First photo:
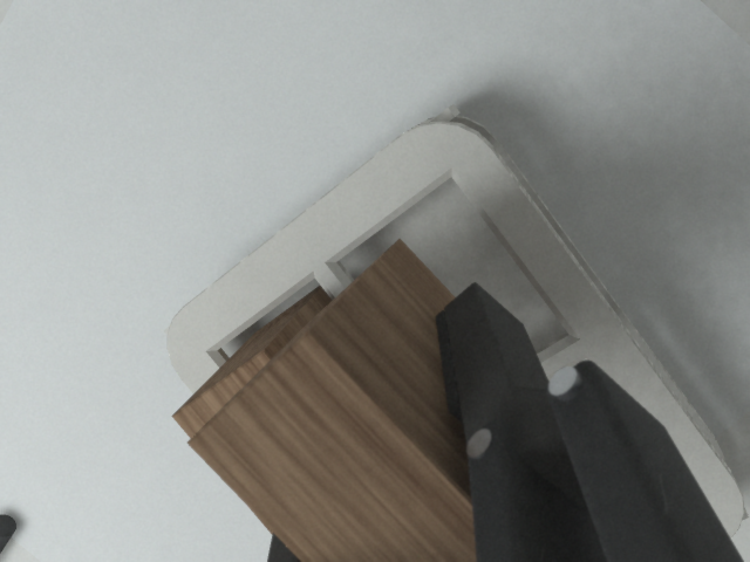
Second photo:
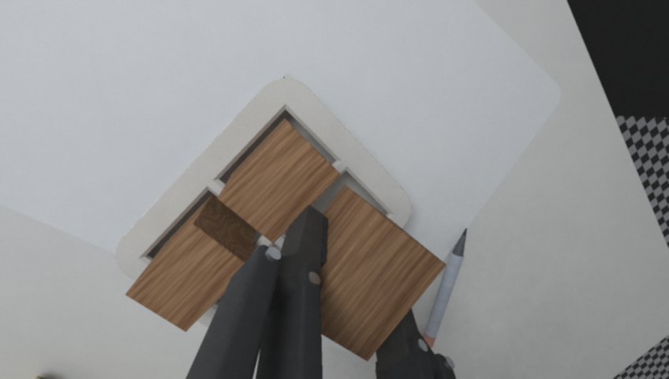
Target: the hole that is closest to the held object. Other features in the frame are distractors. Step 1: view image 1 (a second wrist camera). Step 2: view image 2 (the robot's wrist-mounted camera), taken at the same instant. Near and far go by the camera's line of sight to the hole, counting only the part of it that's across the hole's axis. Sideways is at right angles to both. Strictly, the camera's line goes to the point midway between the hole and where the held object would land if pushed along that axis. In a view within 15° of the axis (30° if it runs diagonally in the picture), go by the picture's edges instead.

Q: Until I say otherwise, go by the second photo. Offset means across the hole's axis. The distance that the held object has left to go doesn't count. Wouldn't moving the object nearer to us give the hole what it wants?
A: No

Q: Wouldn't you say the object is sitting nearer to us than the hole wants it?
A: Yes

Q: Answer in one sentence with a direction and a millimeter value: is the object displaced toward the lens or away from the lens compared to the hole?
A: It is displaced 5.1 mm toward the lens.

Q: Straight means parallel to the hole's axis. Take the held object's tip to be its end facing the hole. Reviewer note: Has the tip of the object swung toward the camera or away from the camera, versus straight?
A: The tip has swung 4° away from the camera.

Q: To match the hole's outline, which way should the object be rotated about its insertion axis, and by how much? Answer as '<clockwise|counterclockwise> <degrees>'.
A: clockwise 7

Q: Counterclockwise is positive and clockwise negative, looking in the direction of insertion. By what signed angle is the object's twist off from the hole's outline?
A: +7°

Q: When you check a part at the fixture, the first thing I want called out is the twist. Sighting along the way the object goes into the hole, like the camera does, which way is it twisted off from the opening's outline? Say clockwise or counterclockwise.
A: counterclockwise

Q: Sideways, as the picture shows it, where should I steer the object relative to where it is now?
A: Further right
